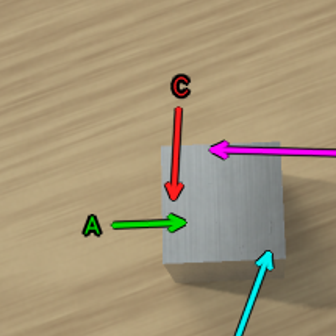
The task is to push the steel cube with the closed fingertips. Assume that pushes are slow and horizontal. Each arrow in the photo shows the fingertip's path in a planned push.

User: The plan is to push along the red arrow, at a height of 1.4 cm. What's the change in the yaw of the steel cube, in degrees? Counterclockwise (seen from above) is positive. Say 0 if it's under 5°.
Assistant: 41
